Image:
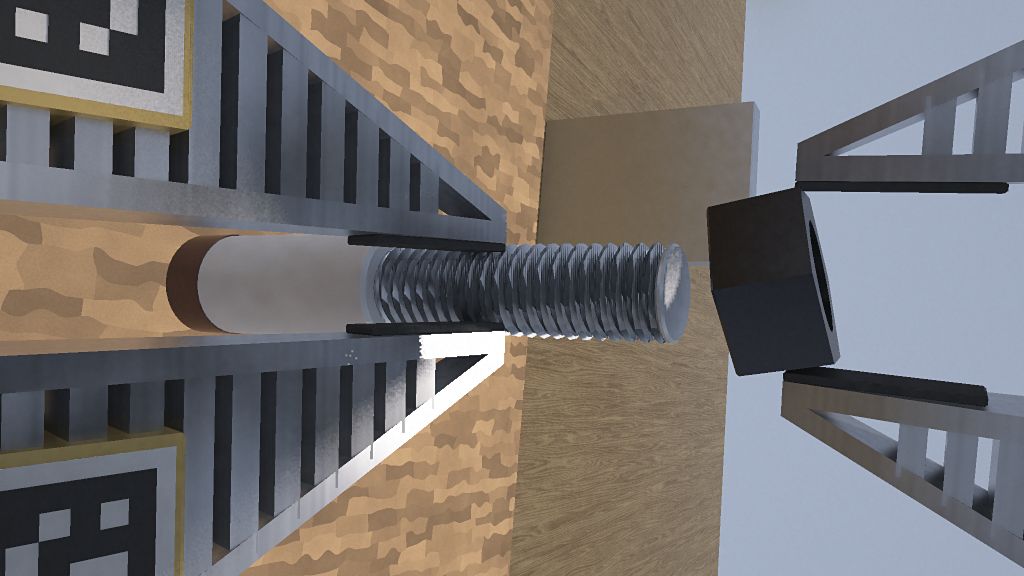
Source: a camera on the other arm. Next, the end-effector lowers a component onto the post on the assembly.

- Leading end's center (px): x=729, y=291
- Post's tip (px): x=677, y=293
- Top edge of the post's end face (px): x=678, y=243
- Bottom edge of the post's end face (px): x=676, y=343
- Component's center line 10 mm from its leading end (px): x=819, y=276
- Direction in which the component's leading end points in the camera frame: [-0.88, 0.18, 0.43]
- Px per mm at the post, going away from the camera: 2.5
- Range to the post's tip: 9.0 cm
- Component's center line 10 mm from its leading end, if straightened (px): x=820, y=293
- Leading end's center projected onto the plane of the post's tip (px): x=690, y=290
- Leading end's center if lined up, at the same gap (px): x=718, y=294
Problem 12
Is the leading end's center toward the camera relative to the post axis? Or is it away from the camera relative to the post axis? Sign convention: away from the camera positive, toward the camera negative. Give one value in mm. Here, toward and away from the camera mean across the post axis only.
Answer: +5
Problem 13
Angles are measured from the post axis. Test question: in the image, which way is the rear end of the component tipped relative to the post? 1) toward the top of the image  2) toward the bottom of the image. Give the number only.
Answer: 1
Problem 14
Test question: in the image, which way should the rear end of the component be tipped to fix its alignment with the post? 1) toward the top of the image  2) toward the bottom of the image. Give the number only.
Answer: 2
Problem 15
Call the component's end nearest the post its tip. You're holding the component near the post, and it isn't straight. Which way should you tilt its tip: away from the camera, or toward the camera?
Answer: away
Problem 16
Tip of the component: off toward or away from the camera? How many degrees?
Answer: Toward, 2°
